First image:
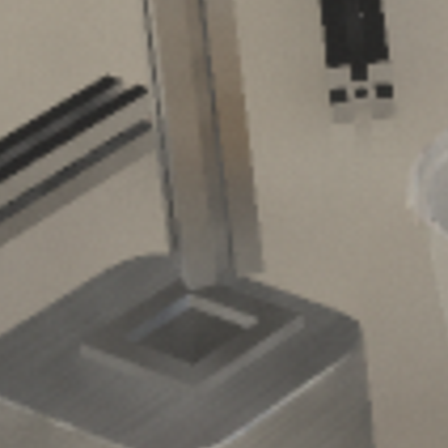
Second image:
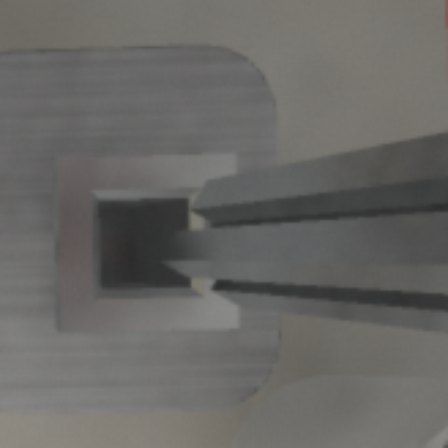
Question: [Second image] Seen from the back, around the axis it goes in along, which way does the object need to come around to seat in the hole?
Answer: Counterclockwise
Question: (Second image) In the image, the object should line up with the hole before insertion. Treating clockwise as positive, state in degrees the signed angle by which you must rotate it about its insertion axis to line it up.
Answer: -32°
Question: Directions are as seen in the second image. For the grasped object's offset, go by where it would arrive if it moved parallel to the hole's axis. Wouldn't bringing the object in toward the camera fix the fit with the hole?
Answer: Yes
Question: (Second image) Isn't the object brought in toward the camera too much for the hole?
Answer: No
